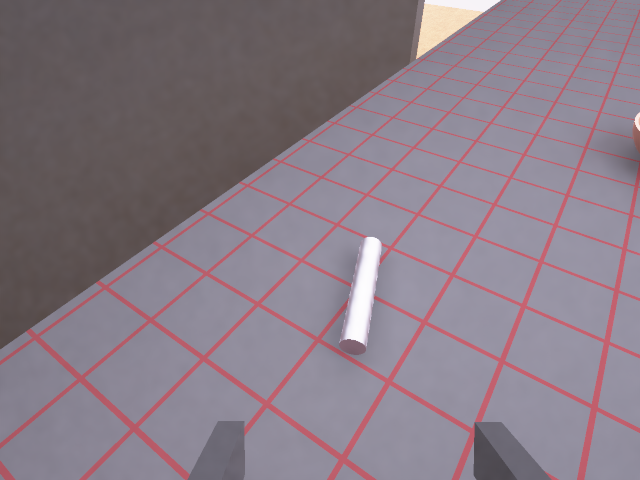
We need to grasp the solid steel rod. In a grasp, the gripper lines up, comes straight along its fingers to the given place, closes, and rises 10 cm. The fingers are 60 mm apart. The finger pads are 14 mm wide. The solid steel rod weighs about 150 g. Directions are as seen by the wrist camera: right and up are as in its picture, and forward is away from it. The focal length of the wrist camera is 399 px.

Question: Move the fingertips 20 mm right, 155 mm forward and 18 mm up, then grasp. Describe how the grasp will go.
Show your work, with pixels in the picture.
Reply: Open fingertips: (320, 296) and (412, 296)
Their height above the table: 13 mm
Way in: clear.
The fingers overlap it by 14 mm from their tips.
Width at the pads: 16 mm
Once gripped, the pads press on it about 10° from head-on.
Weight: about 150 g
Center of mass: (362, 290)
The pads can hold that.
Answer: It's held firmly, and lifts cleanly.
